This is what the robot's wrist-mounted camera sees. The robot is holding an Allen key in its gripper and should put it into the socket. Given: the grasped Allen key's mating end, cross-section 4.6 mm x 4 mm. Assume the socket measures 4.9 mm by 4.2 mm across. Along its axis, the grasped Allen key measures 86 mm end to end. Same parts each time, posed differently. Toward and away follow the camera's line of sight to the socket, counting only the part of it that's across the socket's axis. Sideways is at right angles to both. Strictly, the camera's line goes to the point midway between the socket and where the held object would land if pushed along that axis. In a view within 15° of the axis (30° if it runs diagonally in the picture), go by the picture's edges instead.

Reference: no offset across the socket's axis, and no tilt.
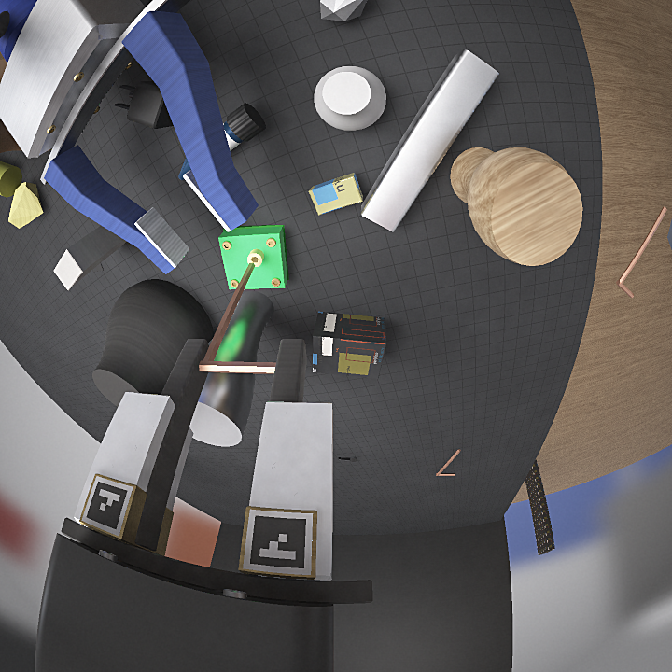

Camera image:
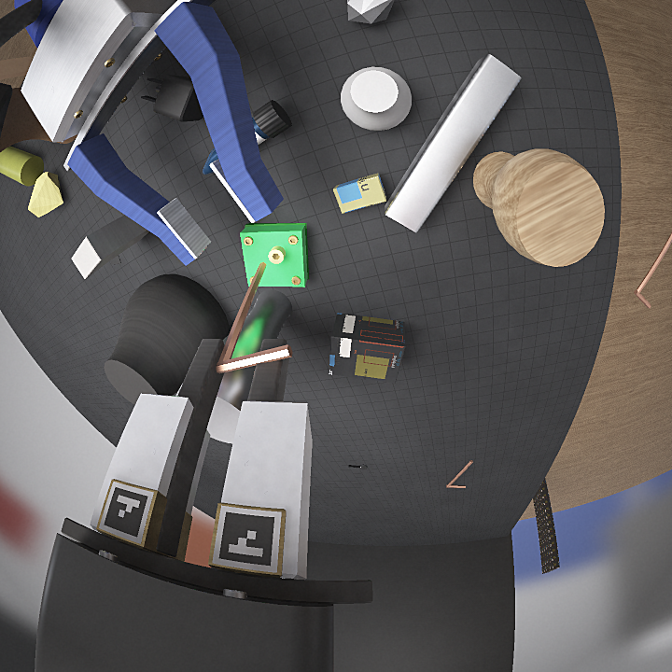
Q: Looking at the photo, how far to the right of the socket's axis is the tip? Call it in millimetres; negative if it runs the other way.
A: -4
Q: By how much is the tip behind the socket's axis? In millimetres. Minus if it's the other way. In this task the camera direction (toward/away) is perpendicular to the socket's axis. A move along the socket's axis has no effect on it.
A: 4
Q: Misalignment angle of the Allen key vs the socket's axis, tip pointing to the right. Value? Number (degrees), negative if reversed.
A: -4
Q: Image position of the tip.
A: (263, 265)
